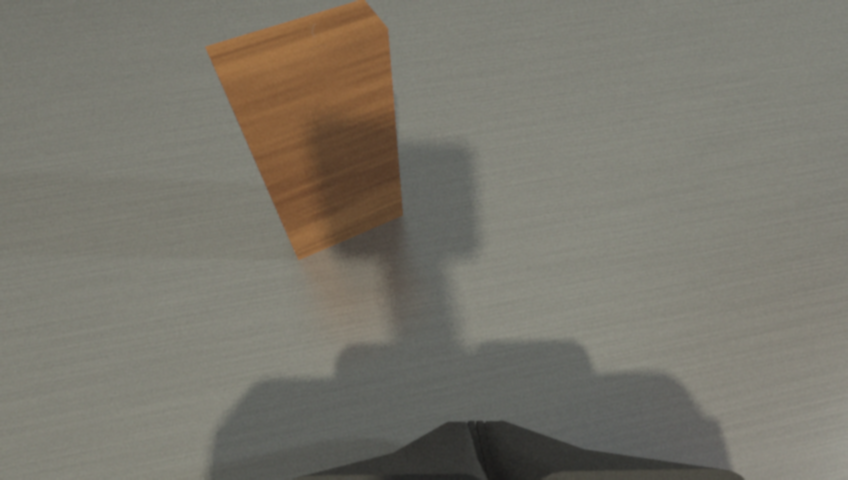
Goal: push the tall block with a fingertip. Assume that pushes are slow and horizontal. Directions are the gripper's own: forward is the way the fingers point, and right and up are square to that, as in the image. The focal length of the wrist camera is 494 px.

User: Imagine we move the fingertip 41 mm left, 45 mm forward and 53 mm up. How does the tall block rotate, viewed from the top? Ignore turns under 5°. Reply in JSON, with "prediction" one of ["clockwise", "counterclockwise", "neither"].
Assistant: {"prediction": "clockwise"}
